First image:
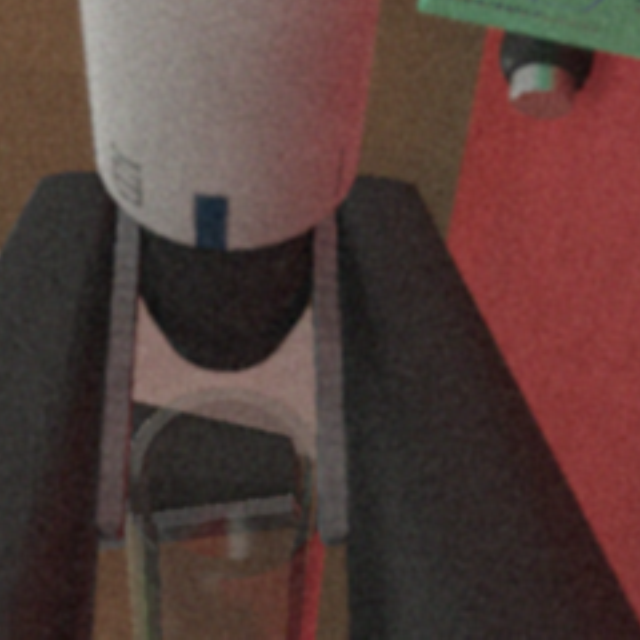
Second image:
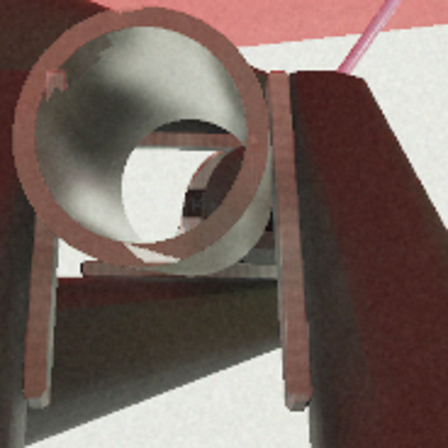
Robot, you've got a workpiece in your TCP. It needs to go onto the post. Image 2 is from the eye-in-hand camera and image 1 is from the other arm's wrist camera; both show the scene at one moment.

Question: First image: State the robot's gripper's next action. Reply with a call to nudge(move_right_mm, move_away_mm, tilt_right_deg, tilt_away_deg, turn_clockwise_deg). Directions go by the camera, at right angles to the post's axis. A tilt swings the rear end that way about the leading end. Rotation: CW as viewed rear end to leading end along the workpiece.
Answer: nudge(-0.4, 10.1, 0, 6, 0)
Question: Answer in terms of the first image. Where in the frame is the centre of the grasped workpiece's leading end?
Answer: [226, 474]
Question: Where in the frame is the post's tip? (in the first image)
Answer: [225, 314]
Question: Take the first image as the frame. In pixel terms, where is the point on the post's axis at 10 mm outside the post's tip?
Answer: [224, 370]
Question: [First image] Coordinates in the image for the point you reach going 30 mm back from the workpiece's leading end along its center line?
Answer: [223, 629]
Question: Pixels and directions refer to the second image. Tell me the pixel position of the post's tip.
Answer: [268, 199]
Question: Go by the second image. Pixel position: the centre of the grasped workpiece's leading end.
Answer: [189, 188]
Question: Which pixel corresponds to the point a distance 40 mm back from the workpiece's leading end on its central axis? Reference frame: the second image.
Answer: [152, 146]
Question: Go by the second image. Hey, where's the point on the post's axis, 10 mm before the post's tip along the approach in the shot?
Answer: [275, 192]
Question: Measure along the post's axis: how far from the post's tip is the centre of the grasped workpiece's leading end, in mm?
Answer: 11 mm
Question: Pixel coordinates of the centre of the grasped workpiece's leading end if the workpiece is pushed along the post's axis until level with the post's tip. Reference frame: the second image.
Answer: [188, 196]
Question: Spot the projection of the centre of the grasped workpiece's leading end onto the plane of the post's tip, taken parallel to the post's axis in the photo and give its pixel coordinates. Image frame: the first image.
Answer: [227, 414]
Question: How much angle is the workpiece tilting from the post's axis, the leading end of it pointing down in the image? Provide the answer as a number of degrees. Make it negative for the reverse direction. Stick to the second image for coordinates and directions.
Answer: 0
